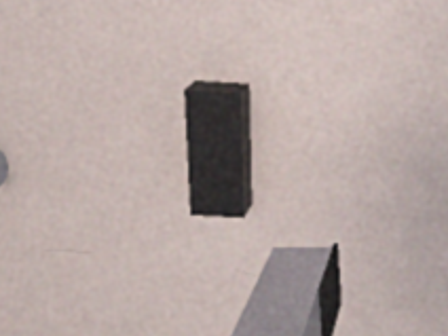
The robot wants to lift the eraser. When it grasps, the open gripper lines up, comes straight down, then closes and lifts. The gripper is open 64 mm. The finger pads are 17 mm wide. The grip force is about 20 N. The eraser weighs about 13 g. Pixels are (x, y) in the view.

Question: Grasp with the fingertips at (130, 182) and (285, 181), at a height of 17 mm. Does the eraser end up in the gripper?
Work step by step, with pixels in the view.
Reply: Way in: clear.
Between the pads: nothing. They close 5 mm short of it.
Answer: No
